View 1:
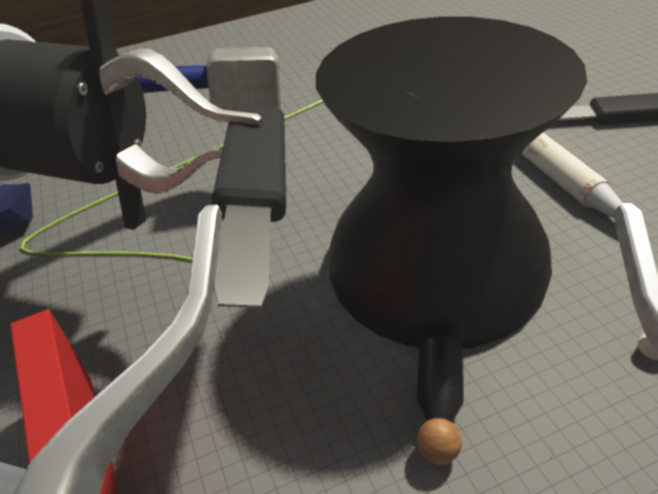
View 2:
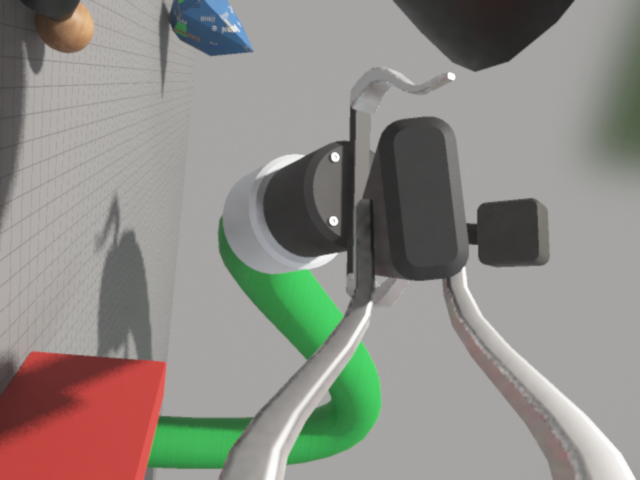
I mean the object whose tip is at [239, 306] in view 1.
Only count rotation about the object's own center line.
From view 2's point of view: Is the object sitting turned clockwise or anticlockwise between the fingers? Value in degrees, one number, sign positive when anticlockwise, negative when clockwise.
6.0
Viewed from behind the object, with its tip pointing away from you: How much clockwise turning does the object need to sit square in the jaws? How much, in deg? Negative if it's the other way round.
6.0
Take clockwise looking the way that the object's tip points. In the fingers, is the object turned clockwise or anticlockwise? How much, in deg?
Anticlockwise, 6.0 degrees
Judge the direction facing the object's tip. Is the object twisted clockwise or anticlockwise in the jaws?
Clockwise
